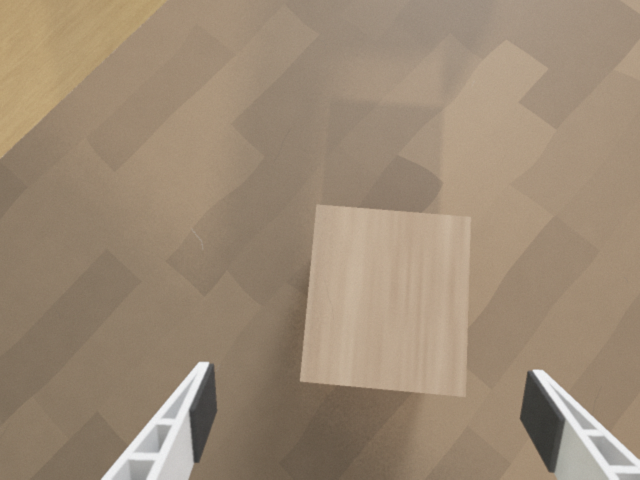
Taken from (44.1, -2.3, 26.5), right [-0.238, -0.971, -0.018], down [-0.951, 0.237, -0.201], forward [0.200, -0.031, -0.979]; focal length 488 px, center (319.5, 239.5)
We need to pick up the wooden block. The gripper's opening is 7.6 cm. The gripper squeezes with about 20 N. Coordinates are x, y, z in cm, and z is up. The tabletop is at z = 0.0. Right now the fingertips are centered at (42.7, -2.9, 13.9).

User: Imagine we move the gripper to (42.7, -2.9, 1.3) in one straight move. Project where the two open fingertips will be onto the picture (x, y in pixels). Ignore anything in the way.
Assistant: (272, 363) and (424, 367)

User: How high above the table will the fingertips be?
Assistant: 1.3 cm

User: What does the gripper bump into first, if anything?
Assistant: The wooden block
